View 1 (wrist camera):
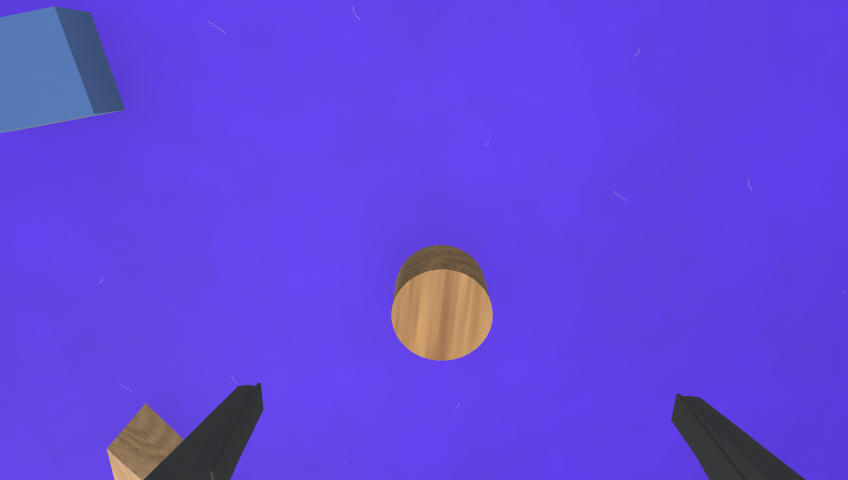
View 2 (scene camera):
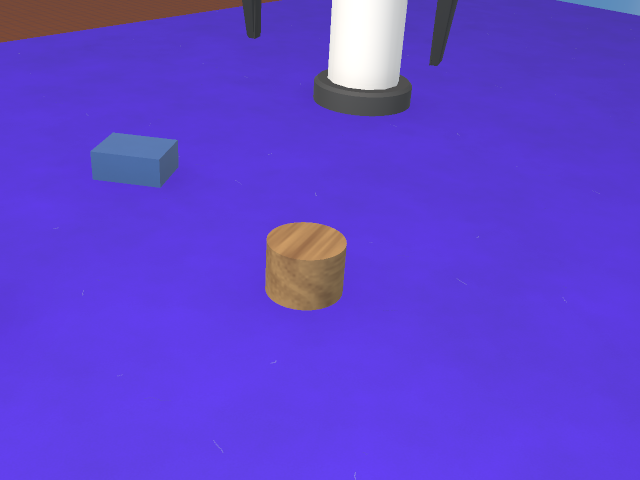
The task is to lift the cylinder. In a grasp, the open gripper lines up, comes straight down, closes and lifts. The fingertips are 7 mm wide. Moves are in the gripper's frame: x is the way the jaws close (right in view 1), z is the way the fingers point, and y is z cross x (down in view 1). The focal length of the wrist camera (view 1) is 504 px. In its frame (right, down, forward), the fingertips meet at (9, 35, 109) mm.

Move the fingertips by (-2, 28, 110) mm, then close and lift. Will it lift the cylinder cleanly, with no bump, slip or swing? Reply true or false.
true

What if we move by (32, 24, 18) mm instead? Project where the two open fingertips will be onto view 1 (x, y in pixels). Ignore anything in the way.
(412, 434) and (746, 443)
